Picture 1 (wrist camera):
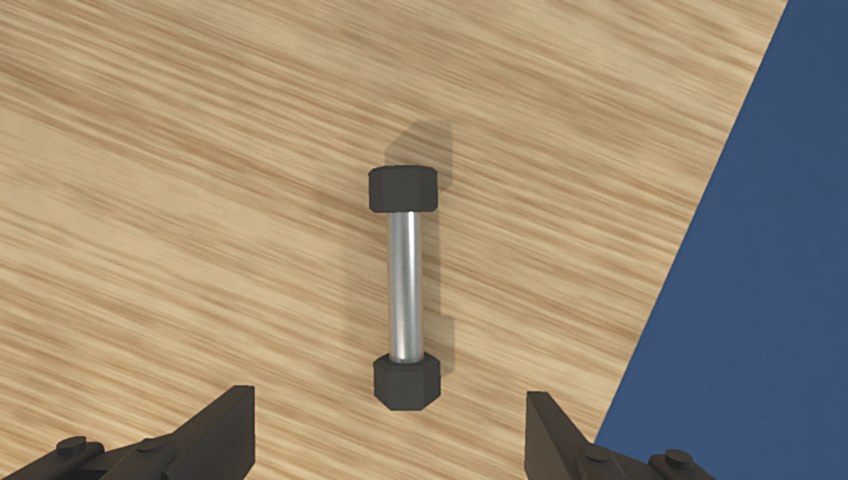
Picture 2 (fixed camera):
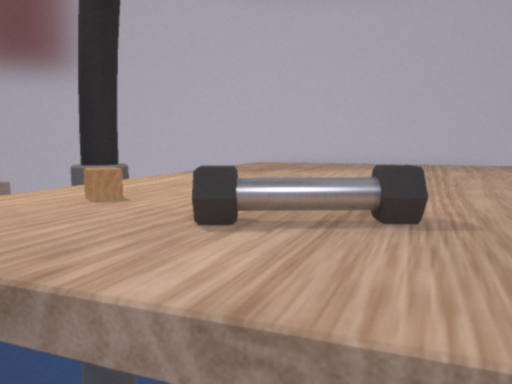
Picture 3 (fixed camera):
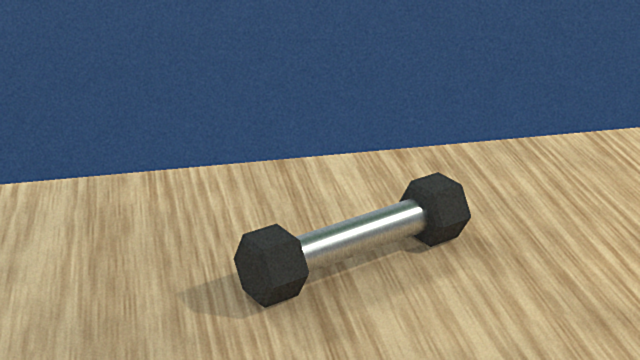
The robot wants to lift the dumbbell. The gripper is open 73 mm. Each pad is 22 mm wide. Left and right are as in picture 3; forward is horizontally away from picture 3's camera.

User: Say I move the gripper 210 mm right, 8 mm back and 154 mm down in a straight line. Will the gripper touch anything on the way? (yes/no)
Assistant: no
